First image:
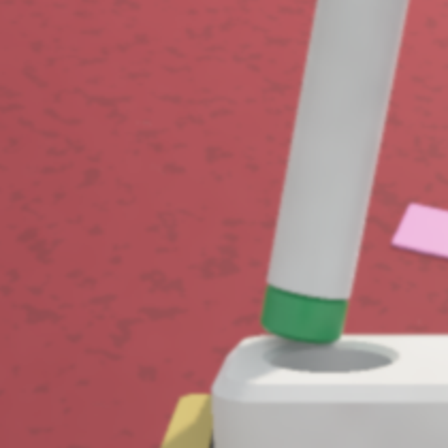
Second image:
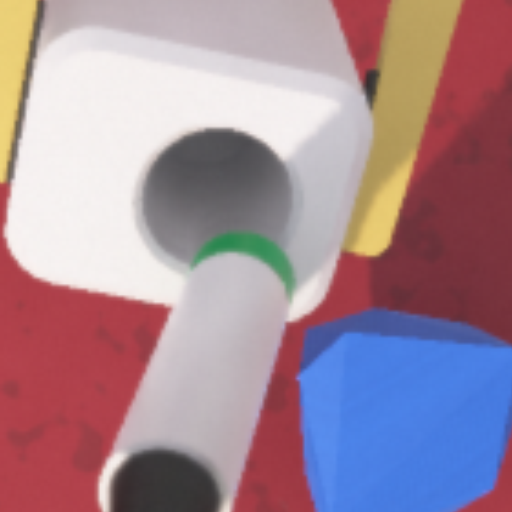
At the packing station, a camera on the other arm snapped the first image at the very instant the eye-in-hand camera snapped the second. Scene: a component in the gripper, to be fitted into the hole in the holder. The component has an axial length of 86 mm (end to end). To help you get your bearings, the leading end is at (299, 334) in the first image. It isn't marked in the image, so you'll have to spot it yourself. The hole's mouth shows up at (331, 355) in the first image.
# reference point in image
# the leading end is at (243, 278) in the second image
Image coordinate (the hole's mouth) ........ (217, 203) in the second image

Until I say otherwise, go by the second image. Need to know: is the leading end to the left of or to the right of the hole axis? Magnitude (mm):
right, 2.3 mm
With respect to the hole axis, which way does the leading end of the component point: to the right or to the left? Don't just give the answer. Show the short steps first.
Leading end at (243, 278)
50 mm back along its center line: (181, 451)
If it were straight, that would be at (267, 454)
The difference has a component of 84.6 px to the left
At about 8.53 px/mm, that's 84.6 / 8.53 = 9.9 mm
Its rear end leans asin(9.9 / 50) = 11° that way, so its leading end points to the right
Answer: right
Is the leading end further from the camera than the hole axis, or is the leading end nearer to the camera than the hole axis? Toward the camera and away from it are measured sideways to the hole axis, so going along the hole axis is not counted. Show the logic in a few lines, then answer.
The second image: leading end at (243, 278), hole at (217, 203)
The first image: leading end at (299, 334), hole at (331, 355)
Let g be the gap along the axis, d the offset away from the second image's camera, and s the offset to the right in the second image
s ≈ 2.3 mm
In the second image it looks 10.8 mm out along the axis: 0.37 g + 0.93 d - 0.01 s = 10.8
In the first image it looks 3.8 mm out along the axis: 0.97 g + 0.23 d - 0.08 s = 3.8
Solving: g = 1.5 mm, d = 11.0 mm
Answer: further
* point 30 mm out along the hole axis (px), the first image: (330, 179)
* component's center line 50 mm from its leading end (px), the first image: (353, 53)
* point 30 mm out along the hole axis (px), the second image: (227, 294)
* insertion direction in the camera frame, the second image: [0.00, -0.52, 0.86]
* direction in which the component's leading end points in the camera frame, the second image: [0.20, -0.51, 0.84]
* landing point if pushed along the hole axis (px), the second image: (242, 274)
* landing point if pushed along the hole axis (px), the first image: (299, 342)
